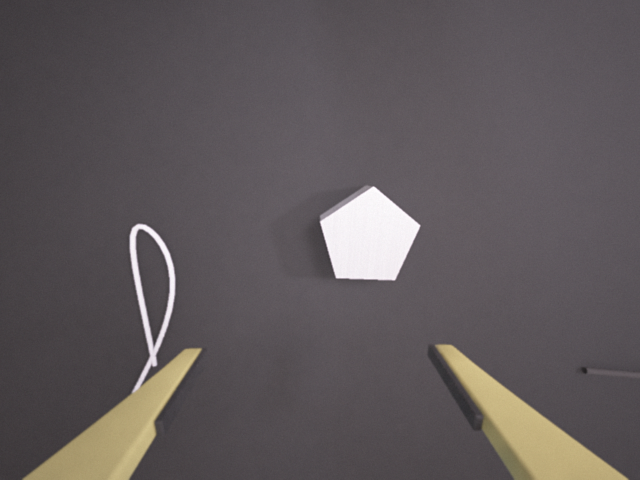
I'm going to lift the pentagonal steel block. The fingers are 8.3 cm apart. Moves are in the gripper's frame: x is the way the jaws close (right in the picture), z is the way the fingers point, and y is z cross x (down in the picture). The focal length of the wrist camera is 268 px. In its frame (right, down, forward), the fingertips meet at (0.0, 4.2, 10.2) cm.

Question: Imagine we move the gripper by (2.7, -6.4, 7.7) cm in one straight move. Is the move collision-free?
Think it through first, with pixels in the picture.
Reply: Path of the gripper's tip: (318, 351) to (361, 177)
Height above the table: 13.1 cm to 5.4 cm
Nothing is in the way.
Answer: Yes
